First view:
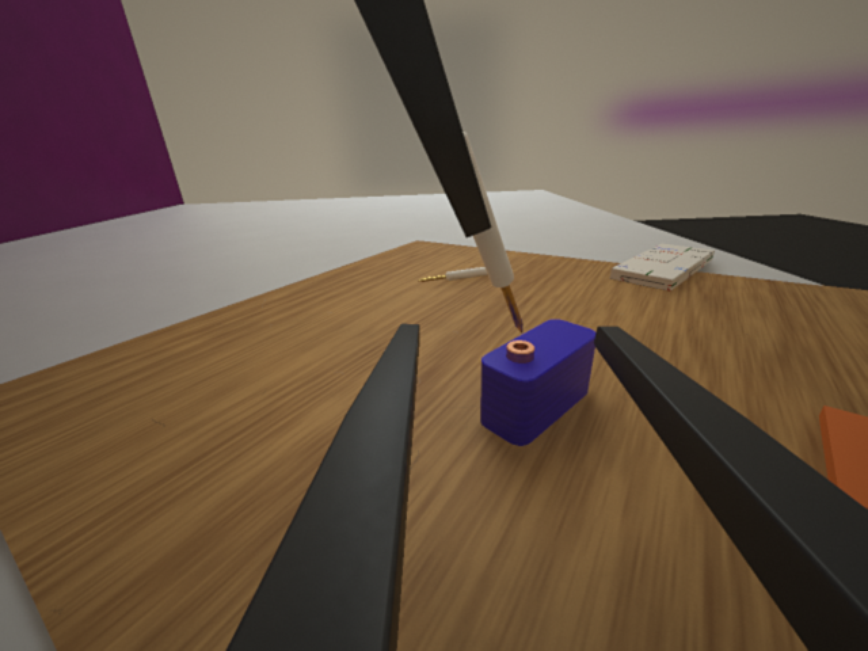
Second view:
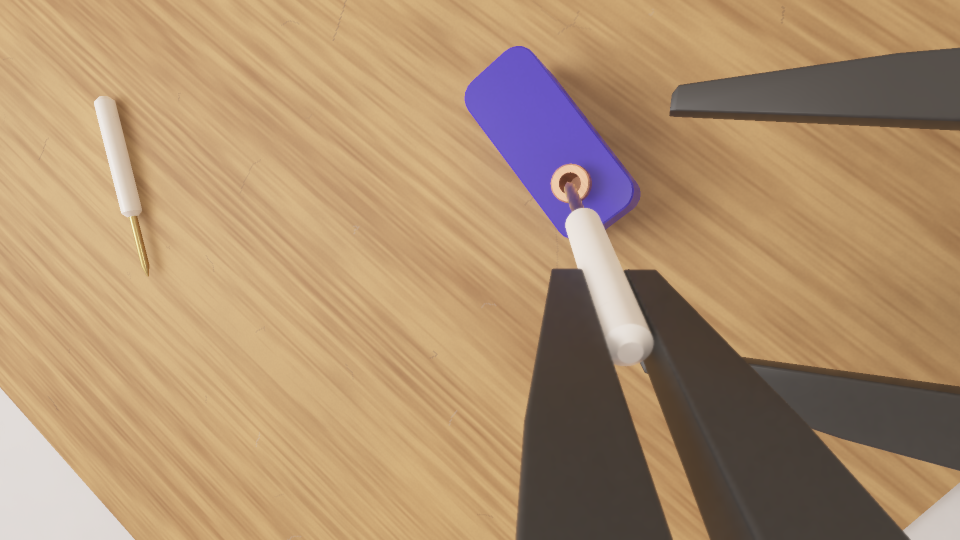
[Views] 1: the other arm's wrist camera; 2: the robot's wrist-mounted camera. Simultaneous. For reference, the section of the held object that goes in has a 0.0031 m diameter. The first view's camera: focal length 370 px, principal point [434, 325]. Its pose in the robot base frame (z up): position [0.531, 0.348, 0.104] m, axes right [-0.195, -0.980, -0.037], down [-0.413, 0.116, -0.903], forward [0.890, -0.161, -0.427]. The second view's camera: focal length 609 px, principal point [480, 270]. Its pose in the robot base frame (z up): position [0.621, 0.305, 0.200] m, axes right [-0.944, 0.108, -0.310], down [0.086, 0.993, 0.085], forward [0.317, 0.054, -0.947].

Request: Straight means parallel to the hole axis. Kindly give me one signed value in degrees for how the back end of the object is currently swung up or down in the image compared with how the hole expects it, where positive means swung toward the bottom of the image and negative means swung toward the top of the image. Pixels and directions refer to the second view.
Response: +22°

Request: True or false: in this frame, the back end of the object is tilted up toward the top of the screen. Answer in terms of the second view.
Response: False

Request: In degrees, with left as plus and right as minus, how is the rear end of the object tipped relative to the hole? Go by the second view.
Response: -16°

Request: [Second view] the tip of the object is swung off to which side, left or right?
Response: left
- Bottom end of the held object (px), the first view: [521, 332]
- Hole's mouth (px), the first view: [520, 346]
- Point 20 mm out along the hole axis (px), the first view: [524, 298]
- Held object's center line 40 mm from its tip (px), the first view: [491, 249]
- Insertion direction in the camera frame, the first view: [0.04, 0.90, 0.43]
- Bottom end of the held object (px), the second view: [567, 182]
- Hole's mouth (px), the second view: [569, 183]
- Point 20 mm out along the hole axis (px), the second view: [555, 179]
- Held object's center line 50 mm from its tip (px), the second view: [600, 271]
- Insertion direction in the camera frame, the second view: [0.31, -0.09, 0.95]
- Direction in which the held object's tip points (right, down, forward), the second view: [0.00, -0.46, 0.89]
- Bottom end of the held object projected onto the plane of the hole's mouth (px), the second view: [571, 183]
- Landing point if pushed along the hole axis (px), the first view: [520, 347]
